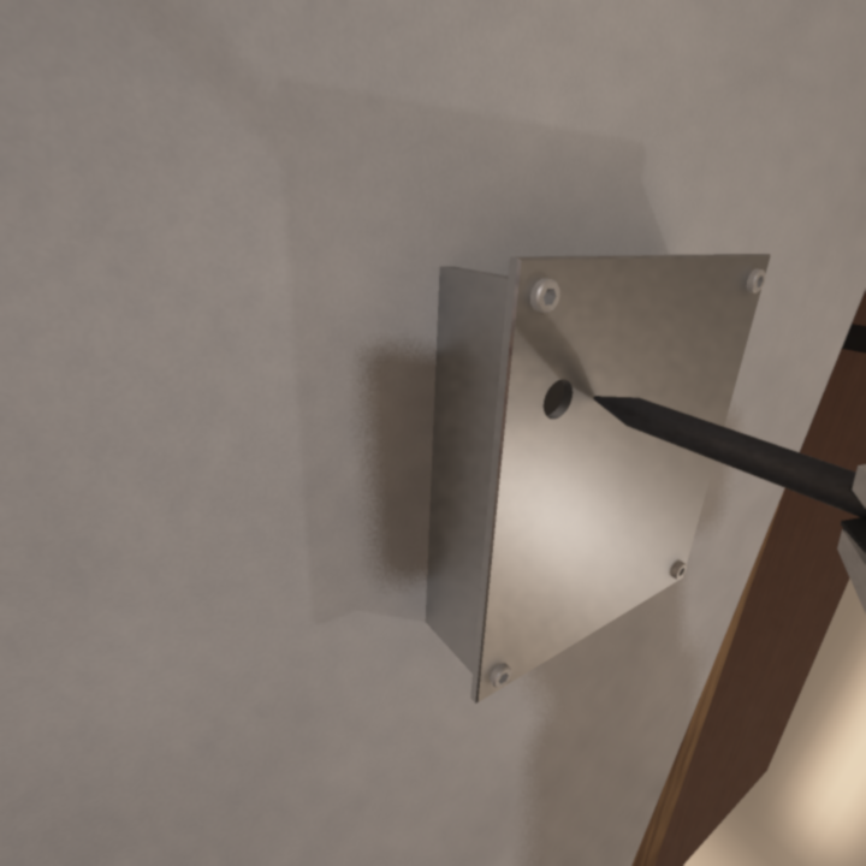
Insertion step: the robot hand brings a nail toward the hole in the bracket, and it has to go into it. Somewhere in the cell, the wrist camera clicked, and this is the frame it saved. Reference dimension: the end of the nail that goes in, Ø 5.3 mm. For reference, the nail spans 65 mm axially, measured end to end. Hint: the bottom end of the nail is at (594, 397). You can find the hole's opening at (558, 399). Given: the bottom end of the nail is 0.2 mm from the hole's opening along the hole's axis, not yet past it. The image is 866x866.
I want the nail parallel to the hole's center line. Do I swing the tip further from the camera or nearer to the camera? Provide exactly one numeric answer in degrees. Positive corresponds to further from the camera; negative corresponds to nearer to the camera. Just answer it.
5.3
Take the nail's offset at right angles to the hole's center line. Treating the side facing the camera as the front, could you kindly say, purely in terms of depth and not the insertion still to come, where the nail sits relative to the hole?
Behind it
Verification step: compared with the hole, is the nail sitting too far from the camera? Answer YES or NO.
YES
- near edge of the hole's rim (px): (545, 394)
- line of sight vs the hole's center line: 51.8 degrees
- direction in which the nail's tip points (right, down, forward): [-0.64, -0.35, 0.68]
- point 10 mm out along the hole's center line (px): (605, 418)
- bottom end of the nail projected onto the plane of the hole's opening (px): (593, 397)
